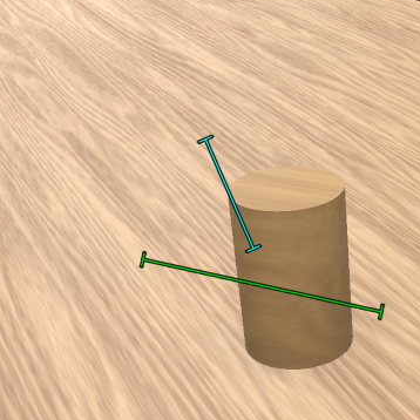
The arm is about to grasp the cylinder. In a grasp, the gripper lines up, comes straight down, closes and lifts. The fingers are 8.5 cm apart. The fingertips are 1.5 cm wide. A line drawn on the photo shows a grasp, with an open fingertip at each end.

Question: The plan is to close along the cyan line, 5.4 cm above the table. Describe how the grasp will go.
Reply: The fingers miss it, and close on air.
